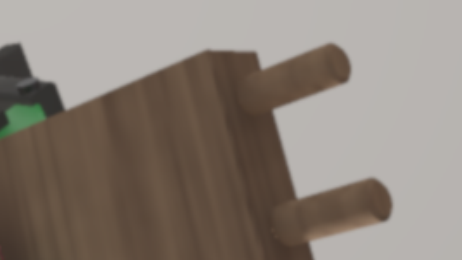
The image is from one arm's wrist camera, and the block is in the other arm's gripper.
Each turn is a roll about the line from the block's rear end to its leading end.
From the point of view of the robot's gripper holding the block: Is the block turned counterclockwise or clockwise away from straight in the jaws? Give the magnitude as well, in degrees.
Counterclockwise, 26°

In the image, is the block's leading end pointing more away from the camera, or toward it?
Toward
